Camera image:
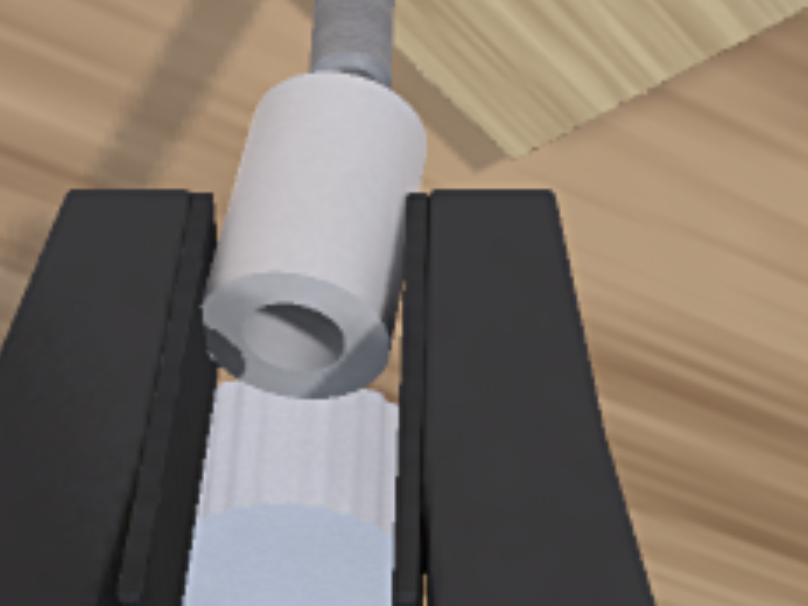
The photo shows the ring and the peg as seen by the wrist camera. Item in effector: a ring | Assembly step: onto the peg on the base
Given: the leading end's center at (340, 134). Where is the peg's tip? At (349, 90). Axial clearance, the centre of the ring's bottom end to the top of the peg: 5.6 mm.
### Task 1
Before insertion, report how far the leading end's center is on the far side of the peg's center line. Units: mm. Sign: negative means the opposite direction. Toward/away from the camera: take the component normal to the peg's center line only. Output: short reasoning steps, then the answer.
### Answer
Leading end at (340, 134), peg at (349, 90)
Gap along the axis ≈ 5.6 mm
Pushed straight on, it lands at (343, 82)
Its miss has a component of 7.0 px closer to the camera
Scale that way ≈ 9.46 px/mm
Offset = 7.0 / 9.46 = 0.7 mm
Answer: -0.7
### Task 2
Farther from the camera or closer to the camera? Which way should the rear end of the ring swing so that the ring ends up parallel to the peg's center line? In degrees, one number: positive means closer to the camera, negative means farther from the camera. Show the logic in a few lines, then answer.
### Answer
Leading end at (340, 134)
10 mm back along its center line: (317, 233)
If it were straight, that would be at (334, 234)
The difference has a component of 0.3 px closer to the camera
At about 9.48 px/mm, that's 0.3 / 9.48 = 0.0 mm
Its rear end leans asin(0.0 / 10) = 0° that way
Answer: 0
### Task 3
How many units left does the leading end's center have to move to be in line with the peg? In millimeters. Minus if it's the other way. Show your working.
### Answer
Leading end at (340, 134), peg at (349, 90)
Gap along the axis ≈ 5.6 mm
Pushed straight on, it lands at (343, 82)
Its miss has a component of 6.4 px left
Scale that way ≈ 13.09 px/mm
Offset = 6.4 / 13.09 = 0.5 mm
Answer: -0.5
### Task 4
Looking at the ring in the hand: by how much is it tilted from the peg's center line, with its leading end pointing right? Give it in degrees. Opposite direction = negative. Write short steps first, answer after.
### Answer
Leading end at (340, 134)
10 mm back along its center line: (317, 233)
If it were straight, that would be at (334, 234)
The difference has a component of 16.6 px left
At about 14.15 px/mm, that's 16.6 / 14.15 = 1.2 mm
Its rear end leans asin(1.2 / 10) = 7° that way, so its leading end points right
Answer: 7
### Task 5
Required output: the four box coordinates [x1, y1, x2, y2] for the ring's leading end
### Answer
[253, 69, 428, 196]
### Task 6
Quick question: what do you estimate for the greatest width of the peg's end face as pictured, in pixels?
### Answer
62
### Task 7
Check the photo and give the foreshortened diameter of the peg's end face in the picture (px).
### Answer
44
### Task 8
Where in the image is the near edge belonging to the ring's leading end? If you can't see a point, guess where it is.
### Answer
(344, 70)
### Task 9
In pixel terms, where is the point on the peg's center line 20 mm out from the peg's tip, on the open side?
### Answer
(338, 289)
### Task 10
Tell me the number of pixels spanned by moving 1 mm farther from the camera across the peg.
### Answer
9.4
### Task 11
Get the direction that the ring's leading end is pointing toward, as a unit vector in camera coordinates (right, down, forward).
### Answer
[0.12, -0.69, 0.71]
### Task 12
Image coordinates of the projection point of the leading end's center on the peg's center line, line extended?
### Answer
(346, 142)
